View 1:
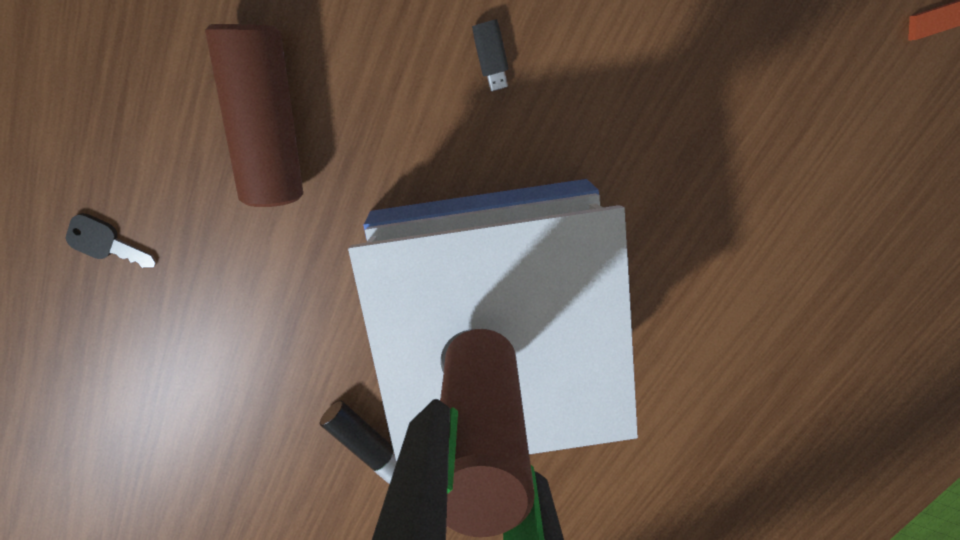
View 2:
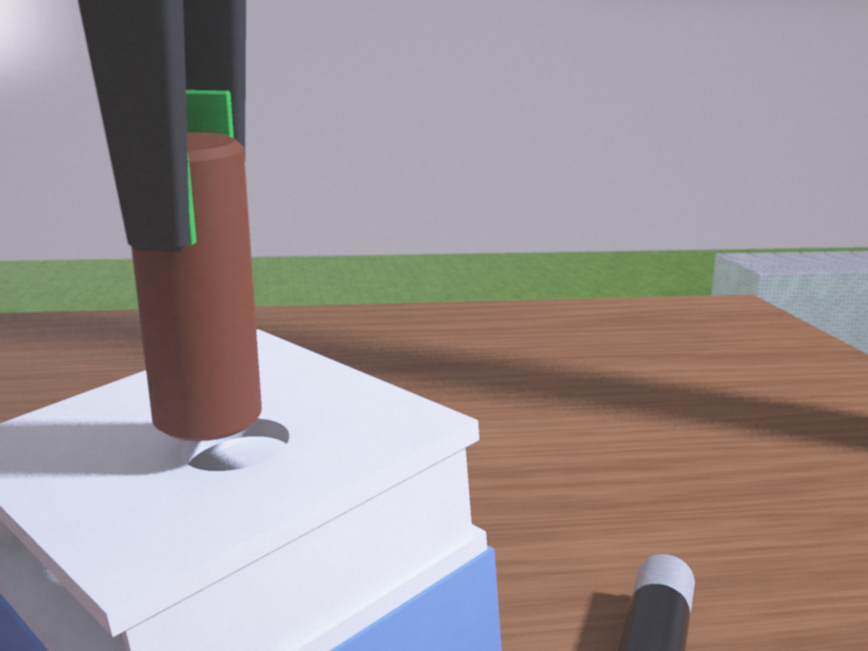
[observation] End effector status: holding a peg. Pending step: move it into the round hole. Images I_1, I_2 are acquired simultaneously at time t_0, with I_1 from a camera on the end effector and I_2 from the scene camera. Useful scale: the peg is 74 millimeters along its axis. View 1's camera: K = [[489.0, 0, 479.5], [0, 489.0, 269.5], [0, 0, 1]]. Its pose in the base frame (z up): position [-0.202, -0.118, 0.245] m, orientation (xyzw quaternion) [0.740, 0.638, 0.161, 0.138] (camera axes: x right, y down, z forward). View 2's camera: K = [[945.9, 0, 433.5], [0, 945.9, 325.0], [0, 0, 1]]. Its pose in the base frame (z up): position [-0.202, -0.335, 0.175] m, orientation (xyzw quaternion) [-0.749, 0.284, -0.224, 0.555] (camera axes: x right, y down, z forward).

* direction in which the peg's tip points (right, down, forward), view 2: [0.00, 0.93, 0.37]
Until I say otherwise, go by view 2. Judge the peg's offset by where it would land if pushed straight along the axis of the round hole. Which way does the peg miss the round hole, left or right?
left
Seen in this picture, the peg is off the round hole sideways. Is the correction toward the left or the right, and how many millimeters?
Toward the right, 5.9 mm
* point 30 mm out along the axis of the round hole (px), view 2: [217, 341]
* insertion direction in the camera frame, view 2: [0.08, 0.93, 0.37]
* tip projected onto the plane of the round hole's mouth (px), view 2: [213, 447]
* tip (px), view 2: [208, 419]
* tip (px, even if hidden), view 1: [480, 357]
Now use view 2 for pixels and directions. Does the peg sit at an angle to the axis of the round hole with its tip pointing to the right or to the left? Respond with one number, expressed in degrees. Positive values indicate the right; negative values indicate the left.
-5
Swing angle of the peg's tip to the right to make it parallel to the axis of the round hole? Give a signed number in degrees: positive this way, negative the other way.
5
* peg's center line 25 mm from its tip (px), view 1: [480, 394]
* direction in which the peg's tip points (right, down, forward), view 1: [0.00, -0.35, 0.94]
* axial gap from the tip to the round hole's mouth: 8.5 mm
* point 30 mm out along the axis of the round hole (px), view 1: [477, 398]
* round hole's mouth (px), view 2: [235, 443]
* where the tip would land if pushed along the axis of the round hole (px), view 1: [479, 348]
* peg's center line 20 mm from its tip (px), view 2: [201, 350]
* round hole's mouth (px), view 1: [474, 360]
